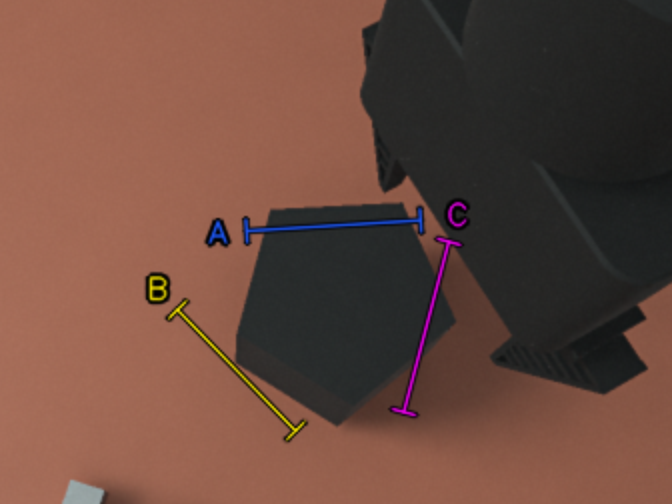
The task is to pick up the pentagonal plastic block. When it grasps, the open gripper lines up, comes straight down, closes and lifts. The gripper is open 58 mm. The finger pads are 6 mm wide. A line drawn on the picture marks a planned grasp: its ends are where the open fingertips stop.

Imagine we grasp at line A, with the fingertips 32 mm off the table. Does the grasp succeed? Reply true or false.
true
